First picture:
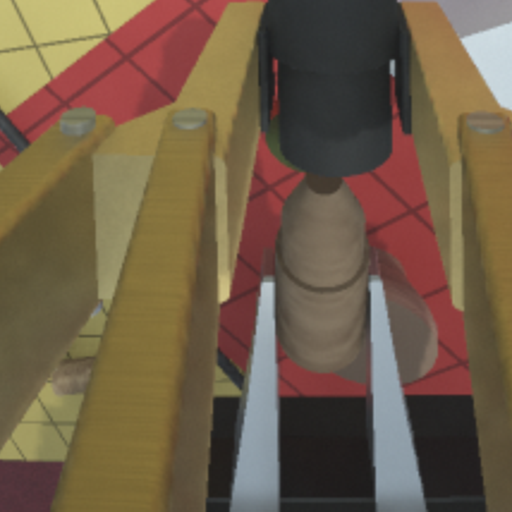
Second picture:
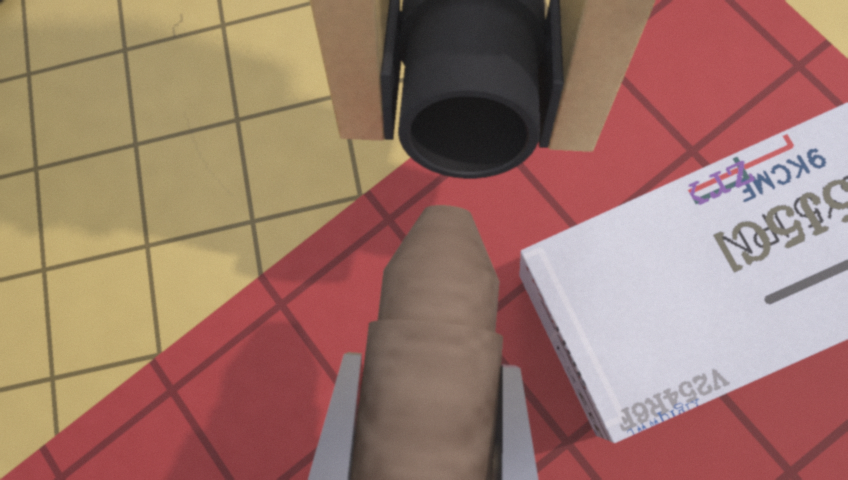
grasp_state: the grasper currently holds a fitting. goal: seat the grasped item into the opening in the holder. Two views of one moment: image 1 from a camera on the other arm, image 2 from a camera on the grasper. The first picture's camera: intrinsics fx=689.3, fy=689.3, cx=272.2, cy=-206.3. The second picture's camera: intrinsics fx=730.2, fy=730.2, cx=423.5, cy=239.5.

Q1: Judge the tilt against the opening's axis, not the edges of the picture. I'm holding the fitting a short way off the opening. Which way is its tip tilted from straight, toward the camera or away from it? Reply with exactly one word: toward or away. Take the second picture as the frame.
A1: toward

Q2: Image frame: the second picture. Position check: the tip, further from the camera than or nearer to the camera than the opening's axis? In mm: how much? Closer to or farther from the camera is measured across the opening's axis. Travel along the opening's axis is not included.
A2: Further, 6 mm

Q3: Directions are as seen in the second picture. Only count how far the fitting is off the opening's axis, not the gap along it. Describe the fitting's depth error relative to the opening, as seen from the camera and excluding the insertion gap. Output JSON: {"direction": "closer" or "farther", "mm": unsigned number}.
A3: {"direction": "farther", "mm": 6}
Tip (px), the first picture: (323, 179)
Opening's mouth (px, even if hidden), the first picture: (335, 145)
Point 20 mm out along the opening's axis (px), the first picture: (338, 247)
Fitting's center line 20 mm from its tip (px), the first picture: (322, 251)
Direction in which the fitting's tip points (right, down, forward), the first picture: [0.00, -0.95, -0.32]
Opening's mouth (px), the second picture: (468, 138)
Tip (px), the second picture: (447, 212)
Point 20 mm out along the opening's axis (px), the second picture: (464, 248)
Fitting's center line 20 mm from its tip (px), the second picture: (434, 341)
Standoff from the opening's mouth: 10 mm
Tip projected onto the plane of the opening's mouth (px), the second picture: (450, 160)
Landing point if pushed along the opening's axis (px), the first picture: (322, 130)

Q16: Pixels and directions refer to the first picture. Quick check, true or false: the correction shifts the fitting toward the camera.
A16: True

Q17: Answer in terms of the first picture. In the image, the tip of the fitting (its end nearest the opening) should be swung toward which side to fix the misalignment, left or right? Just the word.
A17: left

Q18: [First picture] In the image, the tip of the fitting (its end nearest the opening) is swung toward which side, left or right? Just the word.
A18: right

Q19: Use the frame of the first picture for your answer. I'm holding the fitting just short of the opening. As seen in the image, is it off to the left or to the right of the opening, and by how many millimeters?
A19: To the left, 2 mm

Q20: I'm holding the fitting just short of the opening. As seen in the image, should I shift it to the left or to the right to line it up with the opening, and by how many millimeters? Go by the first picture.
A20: To the right, 2 mm
